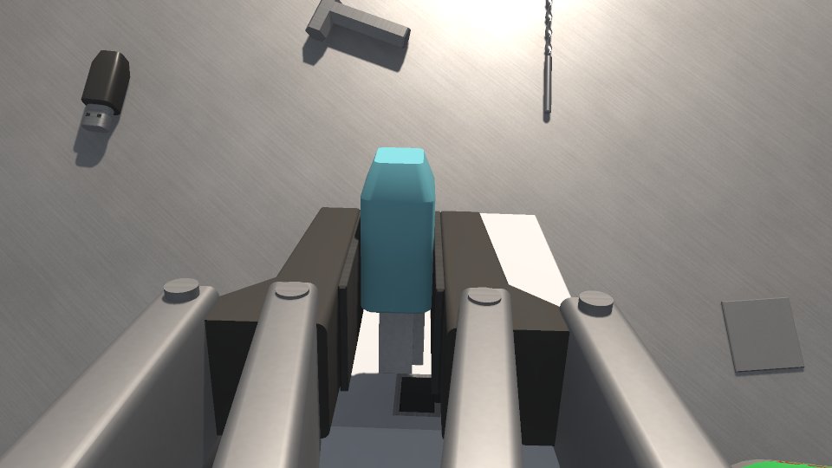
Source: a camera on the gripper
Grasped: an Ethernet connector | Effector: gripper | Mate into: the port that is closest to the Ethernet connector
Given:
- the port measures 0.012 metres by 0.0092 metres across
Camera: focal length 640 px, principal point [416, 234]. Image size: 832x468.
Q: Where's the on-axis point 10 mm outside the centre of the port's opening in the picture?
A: [418, 352]

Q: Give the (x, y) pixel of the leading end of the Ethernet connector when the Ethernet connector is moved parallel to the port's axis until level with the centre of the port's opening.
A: [396, 384]

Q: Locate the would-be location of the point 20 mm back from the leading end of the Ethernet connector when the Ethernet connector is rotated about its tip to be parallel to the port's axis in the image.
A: [398, 270]

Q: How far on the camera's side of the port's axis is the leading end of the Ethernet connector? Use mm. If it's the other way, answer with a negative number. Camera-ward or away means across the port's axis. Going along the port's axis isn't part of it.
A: -3.1

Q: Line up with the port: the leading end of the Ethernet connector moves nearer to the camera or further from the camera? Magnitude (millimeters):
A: nearer, 3.1 mm

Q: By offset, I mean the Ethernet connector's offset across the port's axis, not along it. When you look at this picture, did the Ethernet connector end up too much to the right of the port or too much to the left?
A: left

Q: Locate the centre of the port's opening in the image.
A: [417, 394]

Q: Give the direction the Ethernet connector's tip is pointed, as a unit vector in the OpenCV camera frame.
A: [-0.02, 0.93, 0.36]

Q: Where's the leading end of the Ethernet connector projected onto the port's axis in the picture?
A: [418, 367]

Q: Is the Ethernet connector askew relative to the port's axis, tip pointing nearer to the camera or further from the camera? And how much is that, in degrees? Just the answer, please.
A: 0 degrees

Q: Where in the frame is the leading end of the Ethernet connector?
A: [396, 358]

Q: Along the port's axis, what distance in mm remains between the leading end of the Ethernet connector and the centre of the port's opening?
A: 6.5 mm
